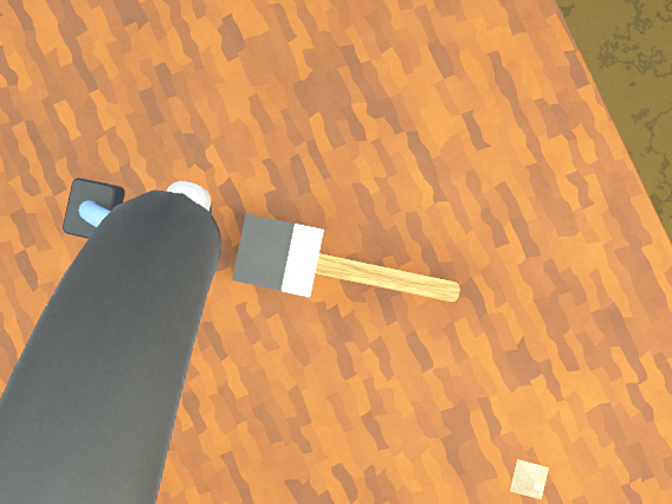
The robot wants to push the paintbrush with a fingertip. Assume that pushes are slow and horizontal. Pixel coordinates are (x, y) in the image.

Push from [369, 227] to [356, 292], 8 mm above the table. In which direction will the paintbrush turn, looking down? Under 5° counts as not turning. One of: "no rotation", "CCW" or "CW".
CW
